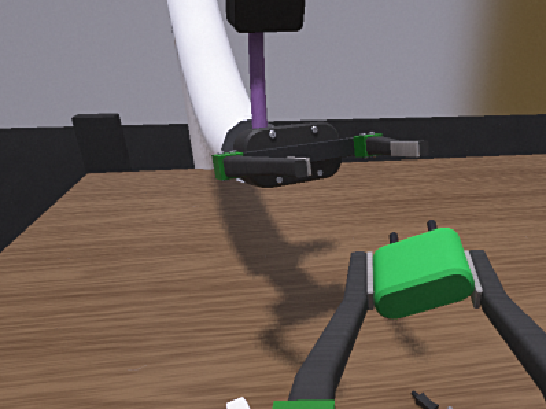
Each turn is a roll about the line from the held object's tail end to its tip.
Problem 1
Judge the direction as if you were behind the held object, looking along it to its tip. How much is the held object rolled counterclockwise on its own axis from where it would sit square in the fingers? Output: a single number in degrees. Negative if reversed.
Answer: 20
